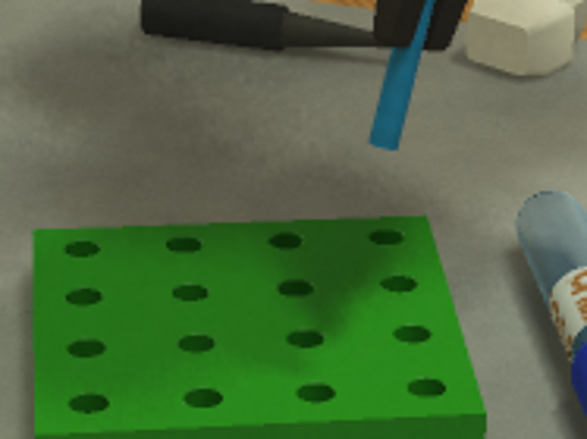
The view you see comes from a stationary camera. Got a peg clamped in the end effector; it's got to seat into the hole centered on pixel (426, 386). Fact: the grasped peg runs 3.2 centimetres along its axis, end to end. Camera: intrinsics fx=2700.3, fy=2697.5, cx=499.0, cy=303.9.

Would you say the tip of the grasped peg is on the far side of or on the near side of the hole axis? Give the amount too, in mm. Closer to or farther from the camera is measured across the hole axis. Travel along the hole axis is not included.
Far side, 3 mm

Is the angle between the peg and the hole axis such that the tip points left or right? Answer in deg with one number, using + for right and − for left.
-13

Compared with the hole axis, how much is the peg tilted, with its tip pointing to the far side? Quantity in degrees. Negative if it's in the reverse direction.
-17

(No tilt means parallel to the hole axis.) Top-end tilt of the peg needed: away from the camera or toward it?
The top end needs tilting 17° toward the camera.
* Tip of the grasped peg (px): [382, 146]
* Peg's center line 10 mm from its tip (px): [395, 93]
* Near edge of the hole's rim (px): [426, 396]
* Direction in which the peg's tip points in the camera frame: [-0.25, 0.95, 0.19]
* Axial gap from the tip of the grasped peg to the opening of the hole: 48 mm
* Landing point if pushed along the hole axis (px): [378, 377]
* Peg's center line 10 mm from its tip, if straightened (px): [383, 96]
